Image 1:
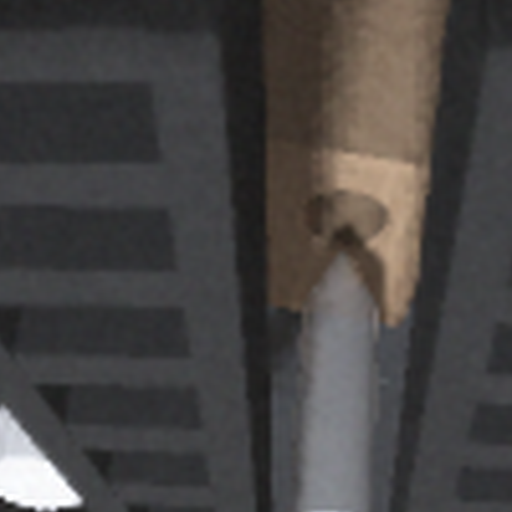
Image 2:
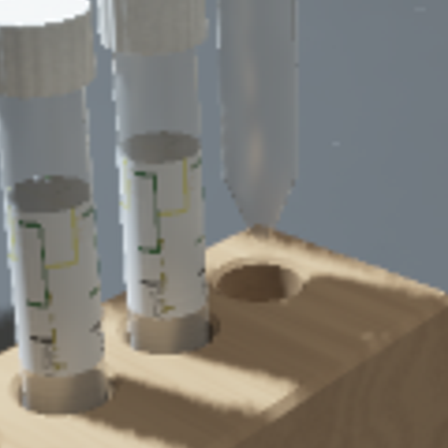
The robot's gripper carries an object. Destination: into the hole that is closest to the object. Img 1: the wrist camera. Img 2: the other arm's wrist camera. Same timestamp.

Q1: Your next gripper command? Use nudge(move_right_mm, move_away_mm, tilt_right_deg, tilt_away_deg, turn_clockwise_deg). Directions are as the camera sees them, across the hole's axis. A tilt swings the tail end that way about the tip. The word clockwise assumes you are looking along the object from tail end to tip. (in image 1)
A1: nudge(0.0, -0.3, 0, 0, 0)
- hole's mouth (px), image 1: (344, 222)
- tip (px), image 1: (342, 259)
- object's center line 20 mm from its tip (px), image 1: (336, 383)
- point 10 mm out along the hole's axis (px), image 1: (341, 279)
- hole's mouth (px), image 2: (259, 278)
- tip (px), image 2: (260, 236)
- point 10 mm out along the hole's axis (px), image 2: (258, 210)
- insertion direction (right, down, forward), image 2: [0.03, 0.92, 0.39]
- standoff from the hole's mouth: 6 mm
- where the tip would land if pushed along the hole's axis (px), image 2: (261, 278)
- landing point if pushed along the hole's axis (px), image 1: (344, 224)
